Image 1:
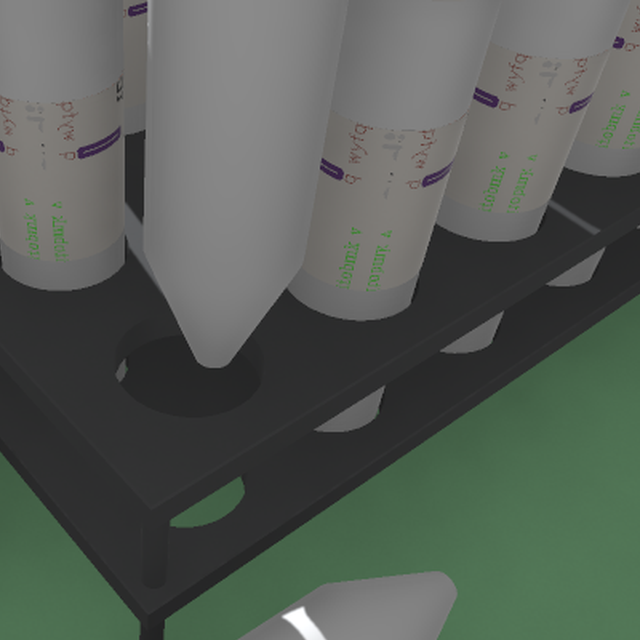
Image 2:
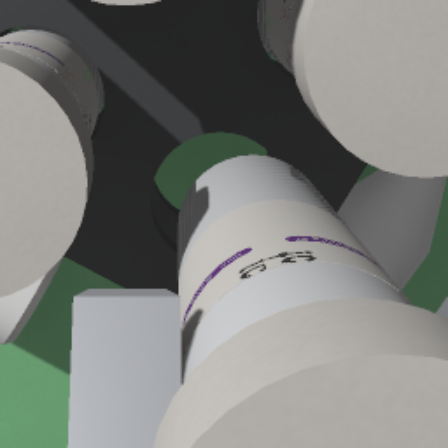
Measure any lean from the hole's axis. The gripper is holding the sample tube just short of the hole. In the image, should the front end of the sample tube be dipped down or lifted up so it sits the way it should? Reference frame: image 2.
up
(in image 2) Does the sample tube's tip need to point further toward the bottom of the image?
No
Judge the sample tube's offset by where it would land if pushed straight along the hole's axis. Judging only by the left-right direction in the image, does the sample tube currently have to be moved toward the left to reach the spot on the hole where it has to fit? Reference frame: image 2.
Yes
